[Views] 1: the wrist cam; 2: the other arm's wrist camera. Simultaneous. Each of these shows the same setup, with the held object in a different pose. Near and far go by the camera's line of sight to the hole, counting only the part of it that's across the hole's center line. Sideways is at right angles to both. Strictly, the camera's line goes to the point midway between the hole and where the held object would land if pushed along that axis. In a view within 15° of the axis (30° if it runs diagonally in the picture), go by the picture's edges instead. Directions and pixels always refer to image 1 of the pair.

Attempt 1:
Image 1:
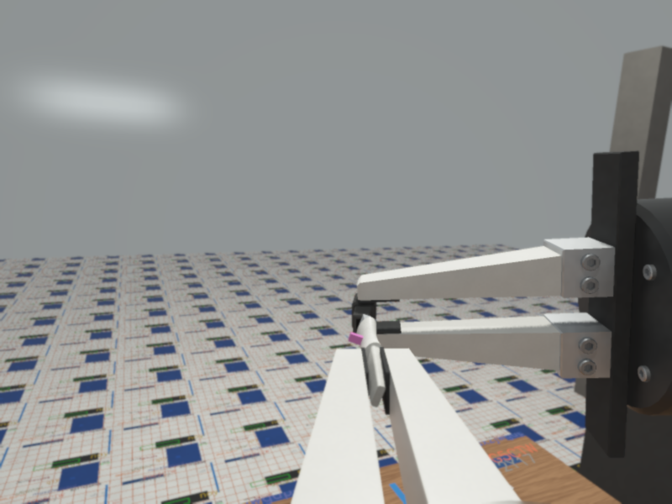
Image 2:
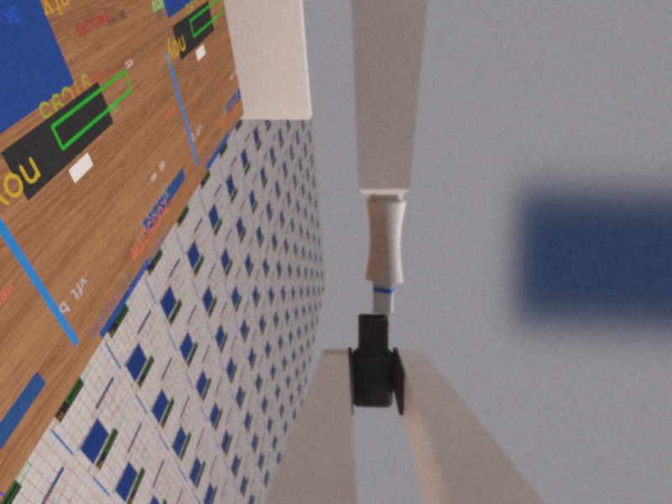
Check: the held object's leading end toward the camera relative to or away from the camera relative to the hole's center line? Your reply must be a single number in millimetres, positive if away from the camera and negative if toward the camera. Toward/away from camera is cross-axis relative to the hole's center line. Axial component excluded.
-3
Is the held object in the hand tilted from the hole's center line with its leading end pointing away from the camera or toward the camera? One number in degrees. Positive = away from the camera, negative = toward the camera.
2
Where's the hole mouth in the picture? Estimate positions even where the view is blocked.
[360, 326]
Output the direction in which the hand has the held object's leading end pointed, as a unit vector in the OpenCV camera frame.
[0.00, -0.18, 0.98]

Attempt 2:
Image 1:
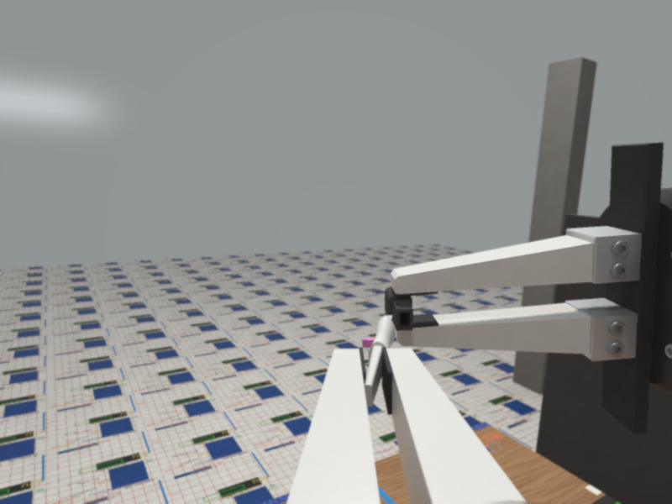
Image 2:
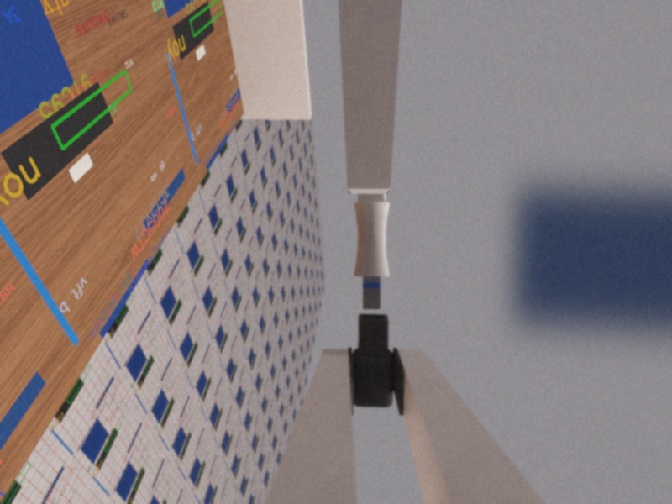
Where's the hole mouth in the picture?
[404, 320]
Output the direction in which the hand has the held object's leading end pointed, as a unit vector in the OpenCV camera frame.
[0.20, -0.18, 0.96]

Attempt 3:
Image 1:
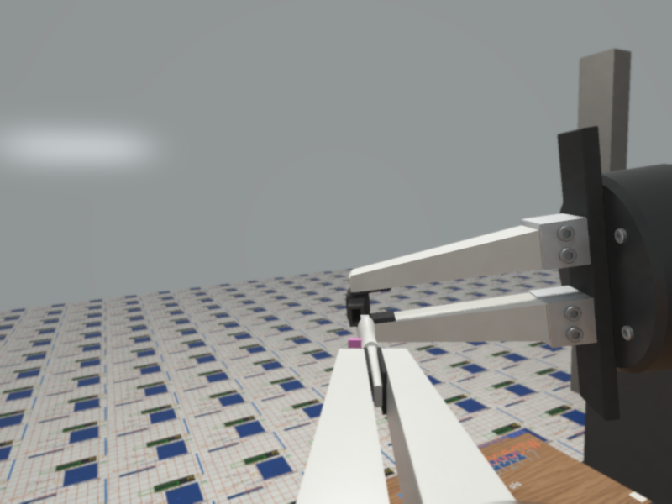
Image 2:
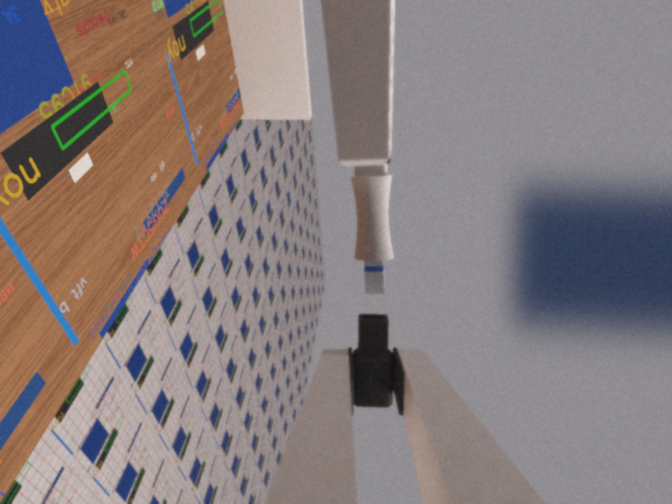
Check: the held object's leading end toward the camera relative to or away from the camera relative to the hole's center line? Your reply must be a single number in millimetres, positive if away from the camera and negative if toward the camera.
-1
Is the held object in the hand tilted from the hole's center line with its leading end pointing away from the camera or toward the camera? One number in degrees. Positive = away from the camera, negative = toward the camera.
-2
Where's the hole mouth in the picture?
[356, 316]
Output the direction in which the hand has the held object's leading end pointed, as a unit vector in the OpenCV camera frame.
[0.00, -0.18, 0.98]

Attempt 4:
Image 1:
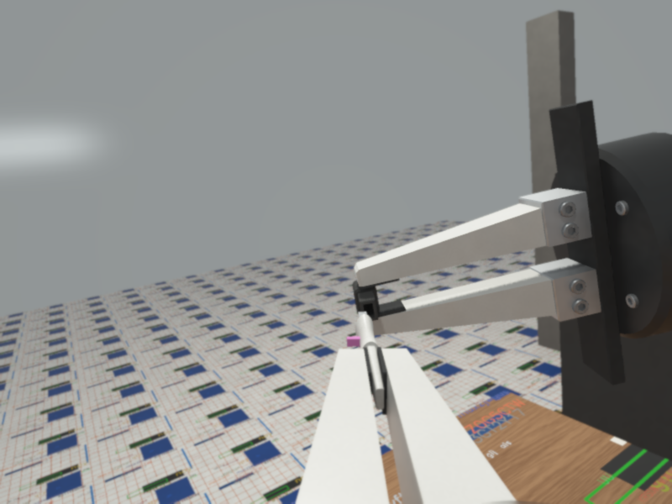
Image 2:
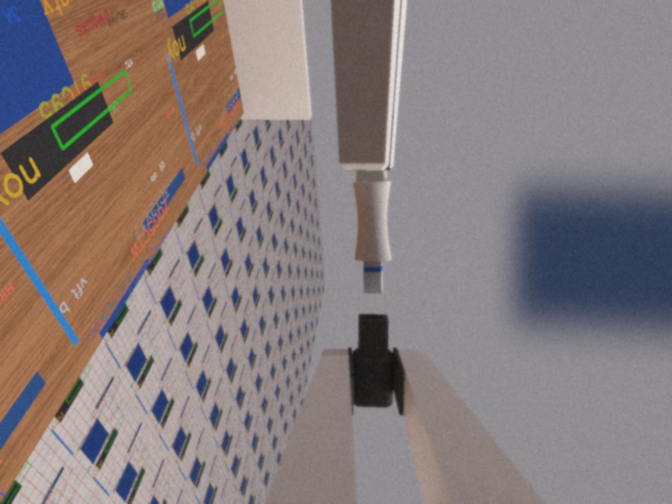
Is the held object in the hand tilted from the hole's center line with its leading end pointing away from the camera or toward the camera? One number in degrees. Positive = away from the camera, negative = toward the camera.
-2
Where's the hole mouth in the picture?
[369, 311]
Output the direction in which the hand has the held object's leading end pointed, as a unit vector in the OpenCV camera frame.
[-0.03, -0.22, 0.98]

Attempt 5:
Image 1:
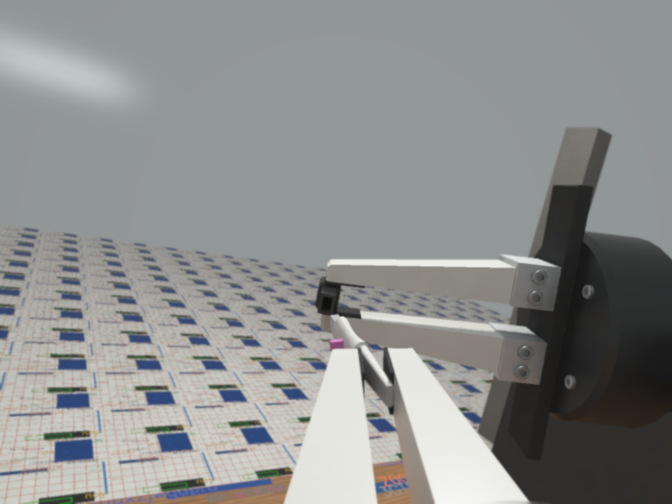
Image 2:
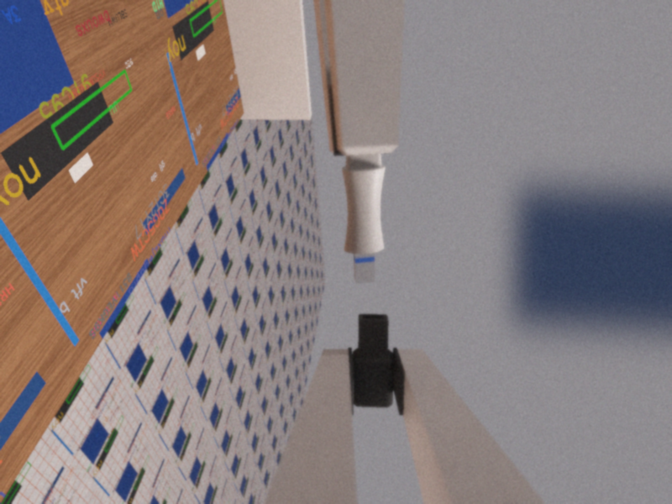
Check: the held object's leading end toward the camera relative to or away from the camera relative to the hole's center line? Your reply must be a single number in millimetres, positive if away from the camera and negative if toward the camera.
3
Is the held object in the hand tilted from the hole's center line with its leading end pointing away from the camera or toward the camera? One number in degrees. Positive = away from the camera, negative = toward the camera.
-2
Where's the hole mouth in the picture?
[326, 304]
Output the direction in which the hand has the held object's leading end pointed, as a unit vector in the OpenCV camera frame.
[-0.27, -0.19, 0.94]
